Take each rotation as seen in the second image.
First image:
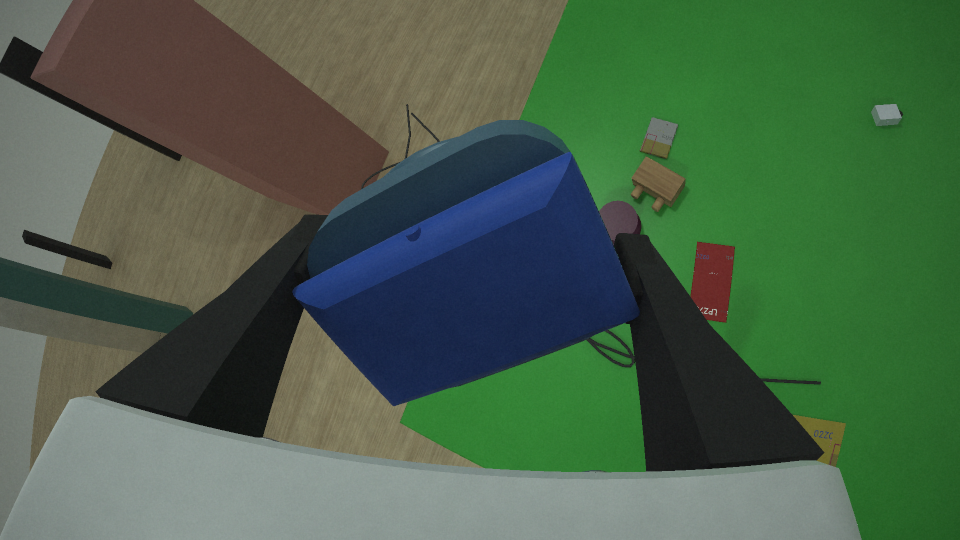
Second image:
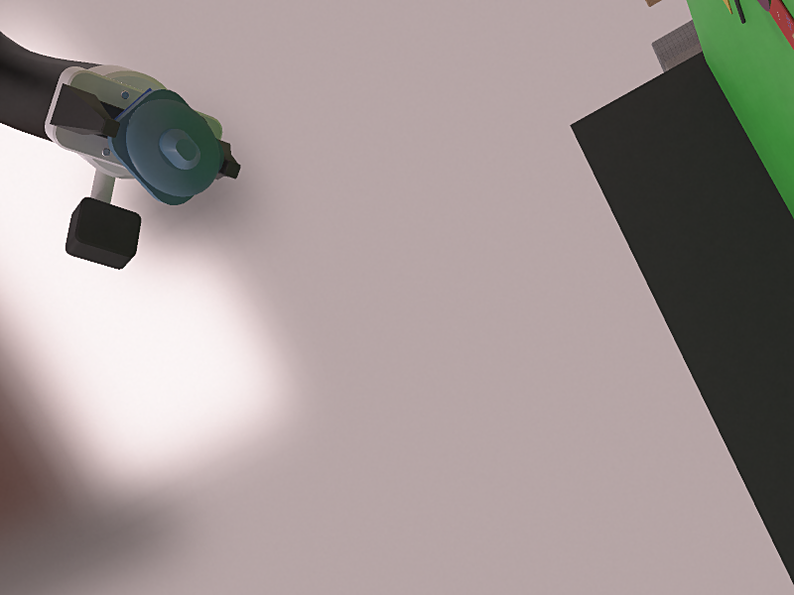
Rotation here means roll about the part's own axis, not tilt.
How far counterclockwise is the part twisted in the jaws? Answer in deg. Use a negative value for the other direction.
-30.4
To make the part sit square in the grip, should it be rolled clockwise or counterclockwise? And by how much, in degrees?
30.4° counterclockwise
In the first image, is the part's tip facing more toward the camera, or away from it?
away
